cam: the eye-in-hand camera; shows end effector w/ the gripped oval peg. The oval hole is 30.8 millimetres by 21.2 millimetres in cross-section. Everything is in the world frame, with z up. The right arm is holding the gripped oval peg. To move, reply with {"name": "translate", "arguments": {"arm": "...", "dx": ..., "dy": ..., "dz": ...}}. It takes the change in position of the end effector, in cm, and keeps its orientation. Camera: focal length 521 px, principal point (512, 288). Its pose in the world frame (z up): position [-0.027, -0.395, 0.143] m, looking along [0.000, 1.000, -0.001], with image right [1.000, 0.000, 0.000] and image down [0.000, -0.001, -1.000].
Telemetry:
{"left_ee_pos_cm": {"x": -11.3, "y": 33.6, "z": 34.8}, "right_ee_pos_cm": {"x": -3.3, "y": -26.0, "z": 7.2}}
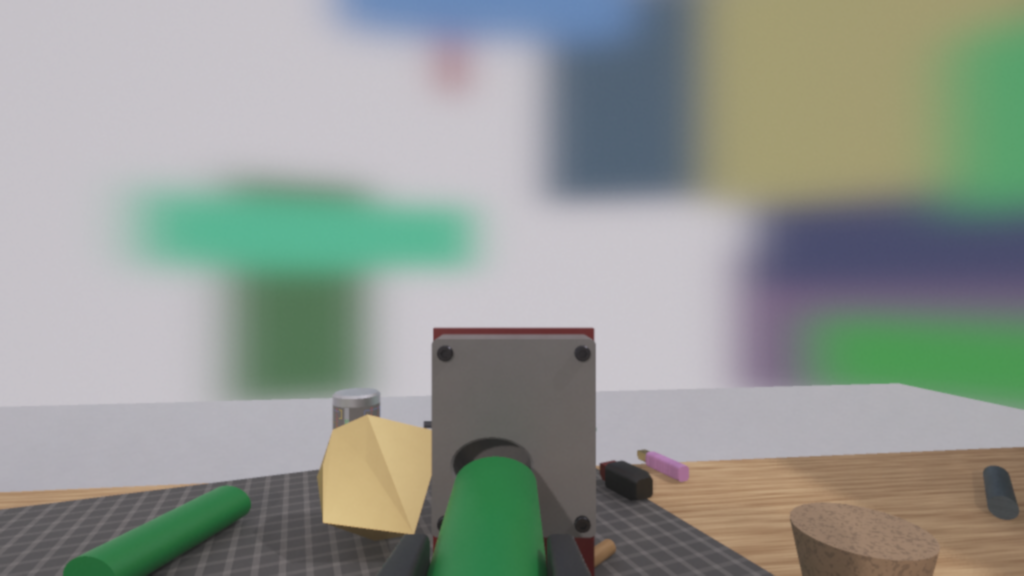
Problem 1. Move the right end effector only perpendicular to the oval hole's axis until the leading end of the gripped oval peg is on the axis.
{"name": "translate", "arguments": {"arm": "right", "dx": -0.2, "dy": 0.0, "dz": 0.3}}
